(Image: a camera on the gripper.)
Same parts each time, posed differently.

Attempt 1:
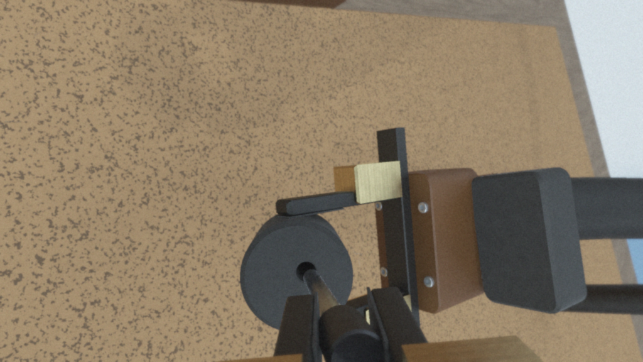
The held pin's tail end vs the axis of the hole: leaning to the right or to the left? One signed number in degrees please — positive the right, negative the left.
5

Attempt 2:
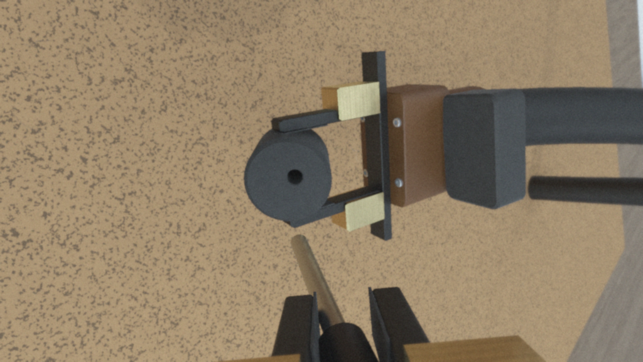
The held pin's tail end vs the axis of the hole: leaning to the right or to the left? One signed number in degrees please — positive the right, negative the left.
11

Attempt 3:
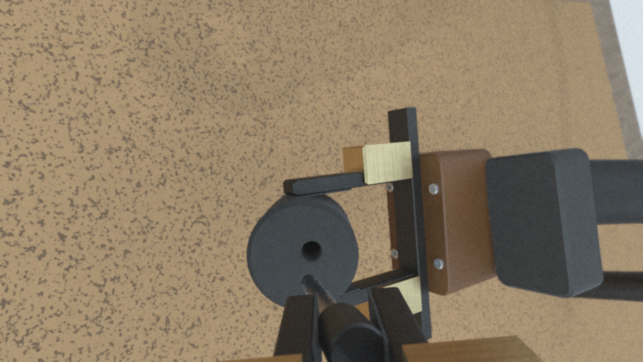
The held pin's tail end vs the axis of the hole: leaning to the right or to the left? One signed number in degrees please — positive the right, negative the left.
9

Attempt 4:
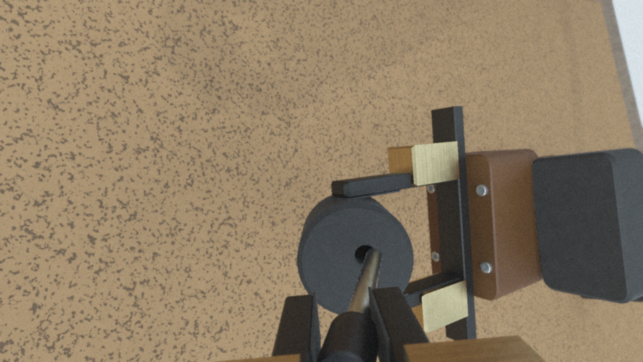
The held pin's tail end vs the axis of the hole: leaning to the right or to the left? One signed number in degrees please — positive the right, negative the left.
-11

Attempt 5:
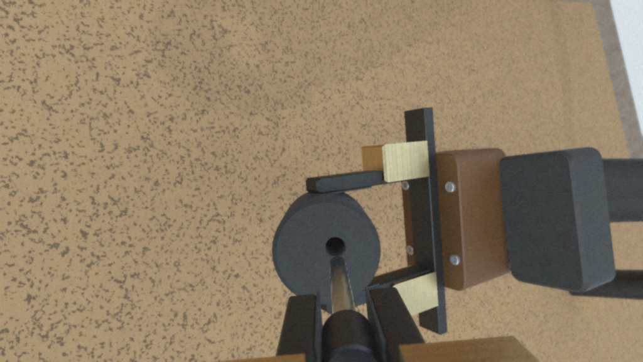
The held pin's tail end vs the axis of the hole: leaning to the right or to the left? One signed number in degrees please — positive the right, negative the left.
0

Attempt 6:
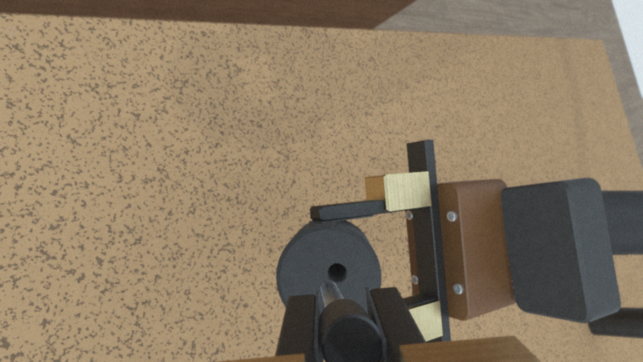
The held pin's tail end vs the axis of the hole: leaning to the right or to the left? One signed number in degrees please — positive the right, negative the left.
5

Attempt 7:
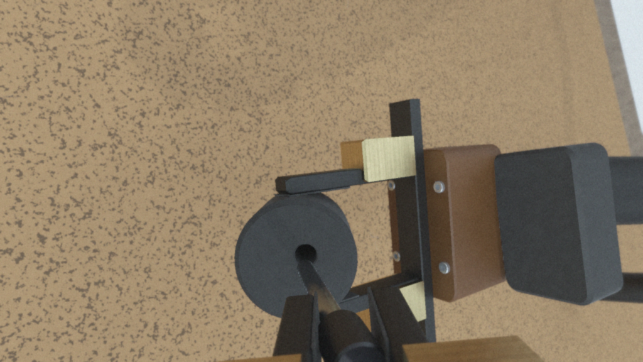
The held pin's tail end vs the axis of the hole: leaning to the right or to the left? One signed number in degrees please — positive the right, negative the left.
10

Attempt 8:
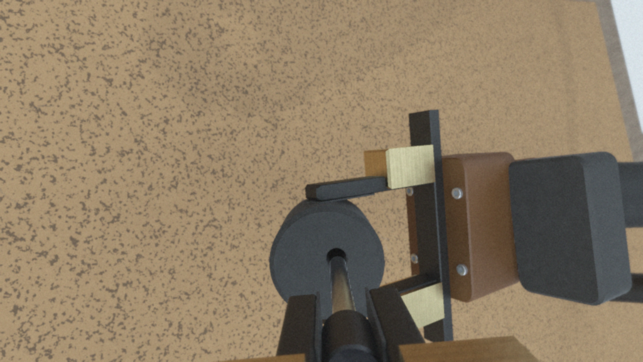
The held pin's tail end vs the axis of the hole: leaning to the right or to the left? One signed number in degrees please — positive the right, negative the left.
0
